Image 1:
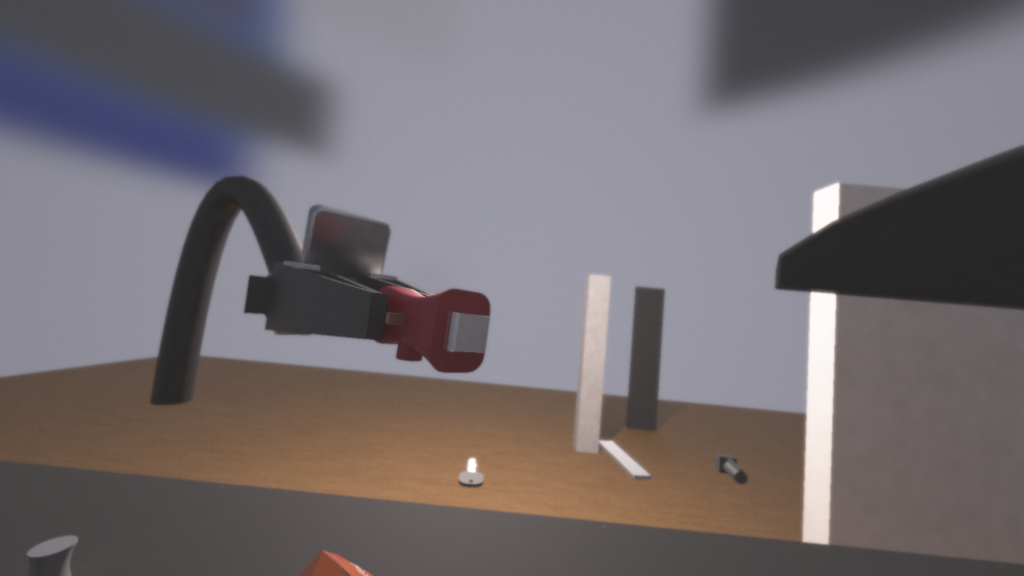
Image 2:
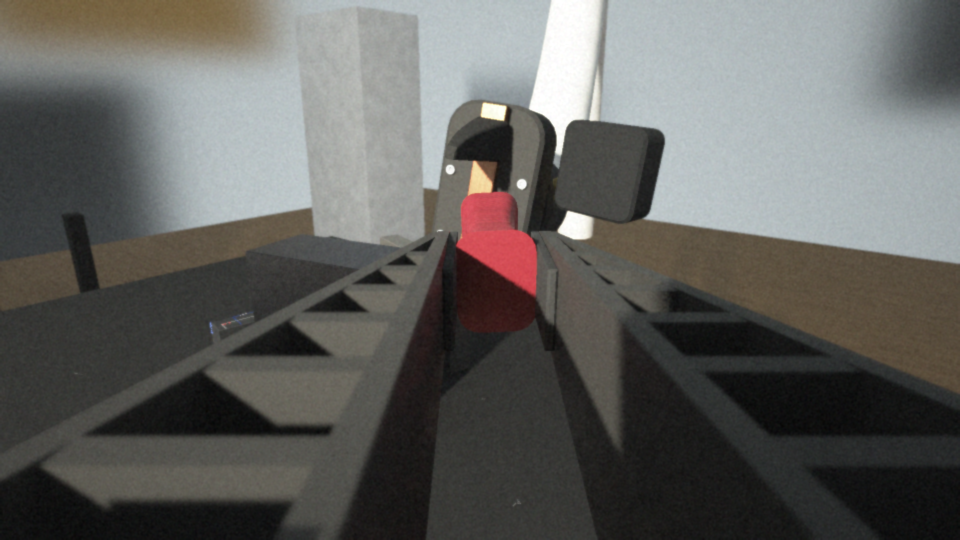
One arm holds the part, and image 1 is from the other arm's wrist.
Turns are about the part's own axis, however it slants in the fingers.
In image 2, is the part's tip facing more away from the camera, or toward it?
away
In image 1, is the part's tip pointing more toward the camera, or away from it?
toward
